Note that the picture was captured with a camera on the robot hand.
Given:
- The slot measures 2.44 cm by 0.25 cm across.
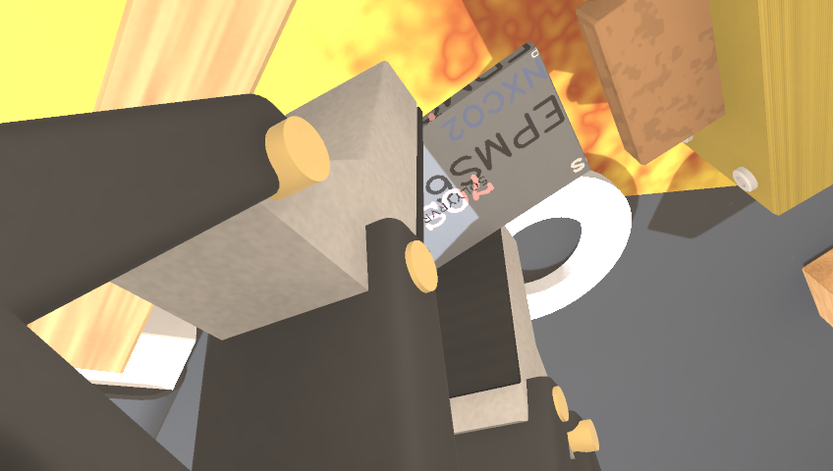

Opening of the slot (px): (611, 96)
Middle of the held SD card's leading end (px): (563, 111)
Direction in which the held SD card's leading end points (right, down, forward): [0.82, -0.54, -0.18]
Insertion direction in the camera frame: [0.82, -0.55, -0.18]
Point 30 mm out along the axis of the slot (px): (436, 213)
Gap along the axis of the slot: 0.0068 m
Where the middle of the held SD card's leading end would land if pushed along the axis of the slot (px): (607, 82)
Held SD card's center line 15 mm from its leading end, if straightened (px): (474, 172)
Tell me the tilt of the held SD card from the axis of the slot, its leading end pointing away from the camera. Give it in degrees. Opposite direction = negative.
0
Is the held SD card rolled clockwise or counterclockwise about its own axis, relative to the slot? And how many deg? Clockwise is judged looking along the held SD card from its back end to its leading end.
0°
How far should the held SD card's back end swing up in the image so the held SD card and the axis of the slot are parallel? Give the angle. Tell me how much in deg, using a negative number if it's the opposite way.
0
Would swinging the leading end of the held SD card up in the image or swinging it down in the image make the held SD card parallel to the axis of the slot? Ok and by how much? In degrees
0°
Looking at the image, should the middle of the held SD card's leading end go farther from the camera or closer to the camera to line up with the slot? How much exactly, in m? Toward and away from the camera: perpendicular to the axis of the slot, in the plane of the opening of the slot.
0.0020 m farther
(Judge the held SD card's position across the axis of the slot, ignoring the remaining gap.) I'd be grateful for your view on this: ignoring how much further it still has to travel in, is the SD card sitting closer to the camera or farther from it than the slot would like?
closer
